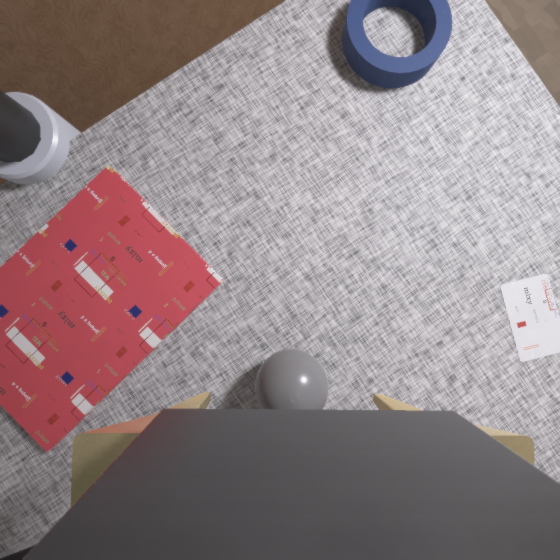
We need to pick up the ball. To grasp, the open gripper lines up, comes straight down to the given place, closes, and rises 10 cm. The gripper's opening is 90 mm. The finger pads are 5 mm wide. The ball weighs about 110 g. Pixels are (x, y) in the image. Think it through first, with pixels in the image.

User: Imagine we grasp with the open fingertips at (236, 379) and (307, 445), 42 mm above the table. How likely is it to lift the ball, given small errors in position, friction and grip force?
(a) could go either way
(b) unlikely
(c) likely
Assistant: Way in: clear.
The fingers overlap it by 15 mm from their tips.
They meet a corner or a slope.
That's too steep for friction to hold.
Answer: b
